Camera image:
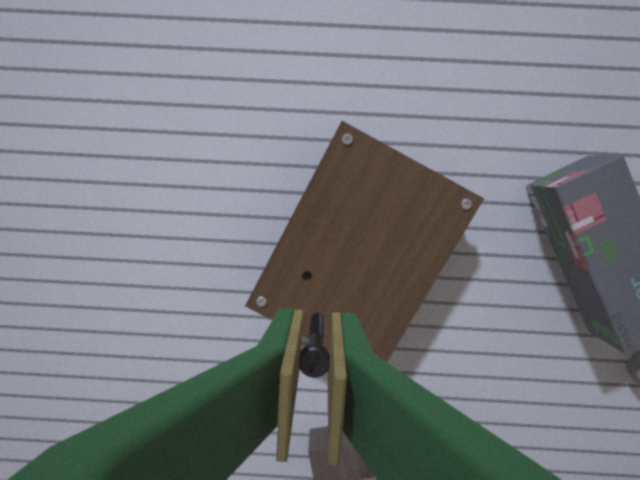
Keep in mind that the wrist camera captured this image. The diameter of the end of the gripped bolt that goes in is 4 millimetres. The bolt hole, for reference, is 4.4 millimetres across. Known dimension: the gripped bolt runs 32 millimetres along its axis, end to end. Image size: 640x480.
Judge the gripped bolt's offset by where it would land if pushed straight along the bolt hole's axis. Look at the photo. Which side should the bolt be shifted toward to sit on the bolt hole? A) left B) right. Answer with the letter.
A
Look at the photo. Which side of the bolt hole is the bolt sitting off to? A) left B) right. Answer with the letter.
B
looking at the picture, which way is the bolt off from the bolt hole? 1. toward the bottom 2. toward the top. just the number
1
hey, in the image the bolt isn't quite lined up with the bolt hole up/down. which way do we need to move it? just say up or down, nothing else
up
